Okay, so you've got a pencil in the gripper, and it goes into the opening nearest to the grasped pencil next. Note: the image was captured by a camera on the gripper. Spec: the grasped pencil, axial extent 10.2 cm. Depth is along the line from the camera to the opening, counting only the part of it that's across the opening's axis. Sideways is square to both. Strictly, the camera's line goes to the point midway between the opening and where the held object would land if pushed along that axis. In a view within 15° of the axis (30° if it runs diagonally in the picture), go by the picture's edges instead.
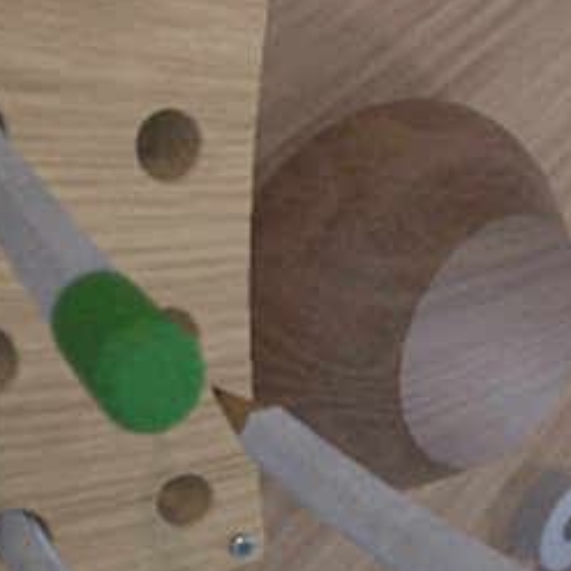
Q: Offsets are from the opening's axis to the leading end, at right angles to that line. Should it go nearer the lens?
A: No
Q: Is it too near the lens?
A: Yes
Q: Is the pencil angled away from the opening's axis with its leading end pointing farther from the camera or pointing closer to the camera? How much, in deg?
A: 0 degrees
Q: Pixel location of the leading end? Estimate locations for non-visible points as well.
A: x=214, y=389
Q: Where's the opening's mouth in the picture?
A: x=169, y=341
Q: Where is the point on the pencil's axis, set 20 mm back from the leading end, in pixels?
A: x=309, y=469
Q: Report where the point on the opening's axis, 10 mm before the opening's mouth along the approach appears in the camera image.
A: x=202, y=373
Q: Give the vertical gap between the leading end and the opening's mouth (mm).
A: 16.3
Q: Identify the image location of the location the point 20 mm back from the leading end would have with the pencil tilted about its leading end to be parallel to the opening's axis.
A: x=308, y=468
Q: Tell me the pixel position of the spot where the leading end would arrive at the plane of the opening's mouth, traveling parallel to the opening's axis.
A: x=158, y=335
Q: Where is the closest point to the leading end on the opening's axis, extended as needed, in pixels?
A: x=226, y=395
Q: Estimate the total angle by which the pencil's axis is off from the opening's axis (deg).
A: 0
